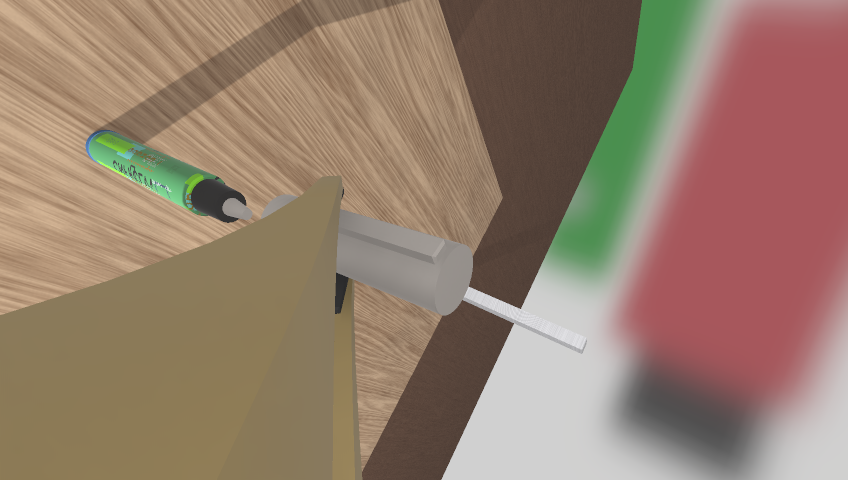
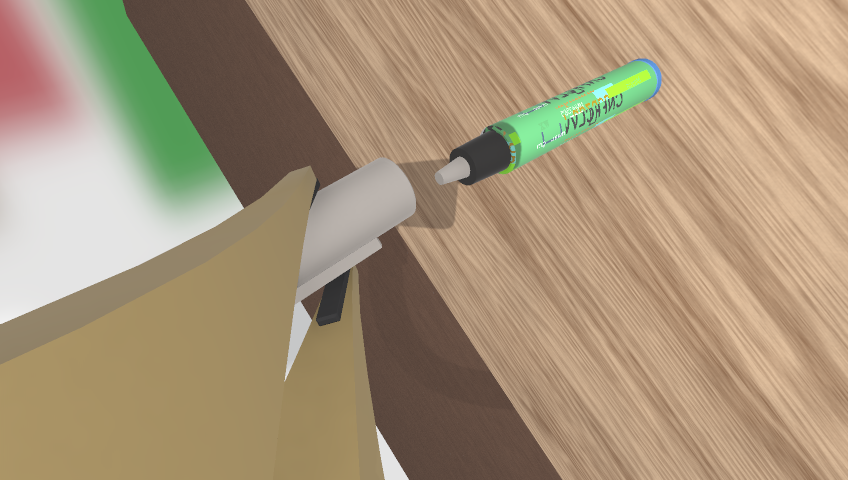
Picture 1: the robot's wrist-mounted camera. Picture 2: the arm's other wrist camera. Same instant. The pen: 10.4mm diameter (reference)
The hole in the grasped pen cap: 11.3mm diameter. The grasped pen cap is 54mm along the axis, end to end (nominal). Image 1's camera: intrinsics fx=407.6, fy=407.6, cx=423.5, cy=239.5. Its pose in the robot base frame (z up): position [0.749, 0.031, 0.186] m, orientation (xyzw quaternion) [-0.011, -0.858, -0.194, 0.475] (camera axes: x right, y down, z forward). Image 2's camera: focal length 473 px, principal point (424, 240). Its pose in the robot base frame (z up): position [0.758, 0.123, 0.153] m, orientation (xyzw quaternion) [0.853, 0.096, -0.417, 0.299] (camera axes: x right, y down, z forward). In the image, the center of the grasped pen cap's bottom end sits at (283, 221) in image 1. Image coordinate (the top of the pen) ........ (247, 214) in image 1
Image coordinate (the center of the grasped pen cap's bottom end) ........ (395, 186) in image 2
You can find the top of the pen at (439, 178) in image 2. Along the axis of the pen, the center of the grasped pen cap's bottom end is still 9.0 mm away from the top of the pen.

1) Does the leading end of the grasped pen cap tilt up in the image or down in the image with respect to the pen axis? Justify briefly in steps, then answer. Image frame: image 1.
Leading end at (283, 221)
50 mm back along its center line: (439, 274)
If it were straight, that would be at (439, 292)
The difference has a component of 15.7 px up in the image
At about 4.81 px/mm, that's 15.7 / 4.81 = 3.3 mm
Its tail end leans asin(3.3 / 50) = 4° that way, so its leading end points down in the image
Final answer: Down
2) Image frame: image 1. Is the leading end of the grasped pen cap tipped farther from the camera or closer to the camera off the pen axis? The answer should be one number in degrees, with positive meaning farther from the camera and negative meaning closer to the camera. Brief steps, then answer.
Leading end at (283, 221)
50 mm back along its center line: (439, 274)
If it were straight, that would be at (439, 292)
The difference has a component of 6.1 px closer to the camera
At about 1.96 px/mm, that's 6.1 / 1.96 = 3.1 mm
Its tail end leans asin(3.1 / 50) = 4° that way, so its leading end points farther from the camera
Final answer: 4
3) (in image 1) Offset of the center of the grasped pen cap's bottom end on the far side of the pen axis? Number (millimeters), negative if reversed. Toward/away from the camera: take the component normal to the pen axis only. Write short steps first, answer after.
Image 1: leading end at (283, 221), pen at (247, 214)
Image 2: leading end at (395, 186), pen at (439, 178)
Let g be the gap along the axis, d the offset away from image 1's camera, and s the offset downward in image 1
s ≈ -2.5 mm
In image 1 it looks 8.8 mm out along the axis: 0.63 g + 0.78 d + 0.01 s = 8.8
In image 2 it looks -2.7 mm across the axis (down is positive): -0.91 d - 0.41 s = -2.7
Solving: g = 8.9 mm, d = 4.1 mm
Final answer: 4.1
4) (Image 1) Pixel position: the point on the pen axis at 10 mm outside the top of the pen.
(271, 225)
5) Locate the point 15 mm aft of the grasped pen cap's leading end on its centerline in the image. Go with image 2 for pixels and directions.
(341, 219)
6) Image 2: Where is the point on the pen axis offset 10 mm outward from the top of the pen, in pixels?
(404, 195)
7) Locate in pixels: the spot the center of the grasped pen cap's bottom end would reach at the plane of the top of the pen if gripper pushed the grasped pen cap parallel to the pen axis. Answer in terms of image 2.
(425, 172)
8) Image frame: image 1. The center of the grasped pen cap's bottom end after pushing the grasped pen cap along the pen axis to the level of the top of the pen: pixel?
(262, 211)
